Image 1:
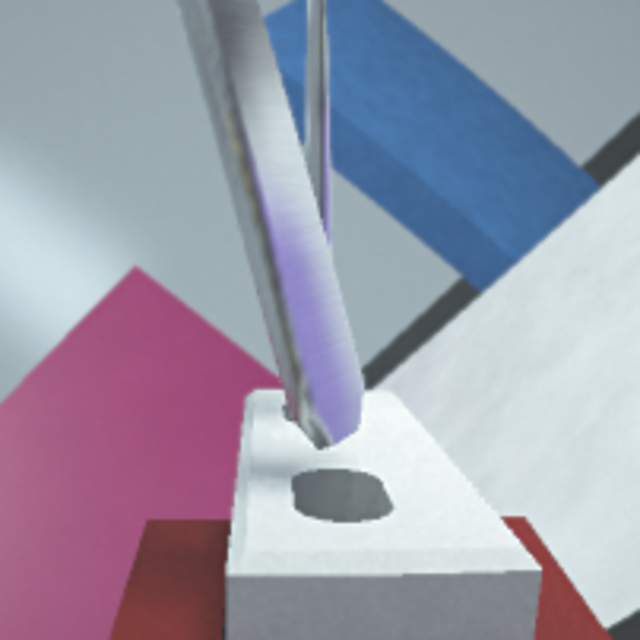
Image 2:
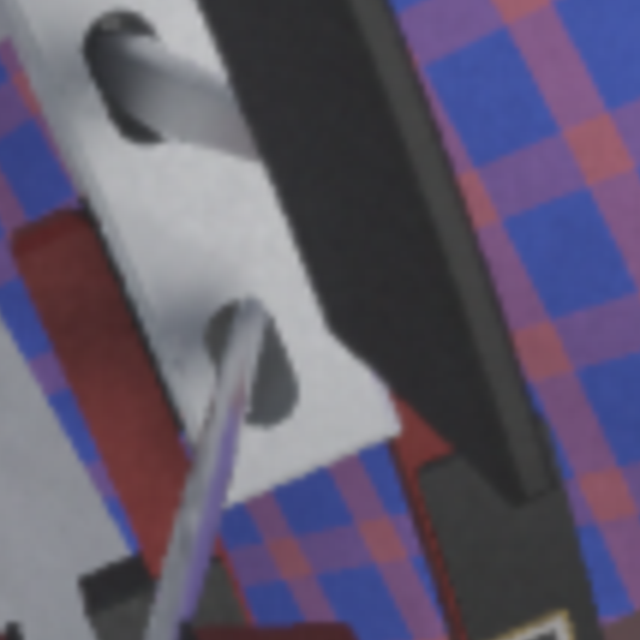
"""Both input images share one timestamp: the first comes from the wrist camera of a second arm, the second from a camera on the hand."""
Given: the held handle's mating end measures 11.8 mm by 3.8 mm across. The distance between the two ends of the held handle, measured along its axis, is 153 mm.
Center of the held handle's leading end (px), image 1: (338, 438)
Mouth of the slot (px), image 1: (340, 492)
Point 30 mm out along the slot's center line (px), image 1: (344, 185)
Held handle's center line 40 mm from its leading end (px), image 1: (238, 69)
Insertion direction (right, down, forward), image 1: [0.00, 0.98, 0.22]
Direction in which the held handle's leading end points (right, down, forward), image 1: [0.26, 0.95, 0.18]
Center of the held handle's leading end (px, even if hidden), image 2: (245, 333)
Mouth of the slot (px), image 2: (252, 365)
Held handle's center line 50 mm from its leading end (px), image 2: (207, 486)
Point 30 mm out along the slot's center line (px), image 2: (305, 431)
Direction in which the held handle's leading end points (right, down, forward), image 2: [0.25, -0.35, 0.90]
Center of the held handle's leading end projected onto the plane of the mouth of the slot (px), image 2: (239, 326)
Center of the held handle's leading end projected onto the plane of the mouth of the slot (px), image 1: (337, 477)
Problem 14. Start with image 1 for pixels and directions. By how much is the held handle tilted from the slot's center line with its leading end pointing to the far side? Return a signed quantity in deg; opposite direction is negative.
0
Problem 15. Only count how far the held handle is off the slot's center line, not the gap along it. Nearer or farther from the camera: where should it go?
nearer
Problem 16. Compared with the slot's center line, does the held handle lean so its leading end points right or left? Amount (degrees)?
Right, 15°
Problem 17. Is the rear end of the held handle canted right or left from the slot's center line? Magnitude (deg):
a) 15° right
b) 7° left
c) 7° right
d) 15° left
d
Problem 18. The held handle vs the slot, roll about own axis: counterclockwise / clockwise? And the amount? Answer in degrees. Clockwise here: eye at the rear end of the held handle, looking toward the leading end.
Clockwise, 36°
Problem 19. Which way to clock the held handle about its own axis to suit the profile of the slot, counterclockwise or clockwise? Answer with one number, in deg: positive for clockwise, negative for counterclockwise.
-36
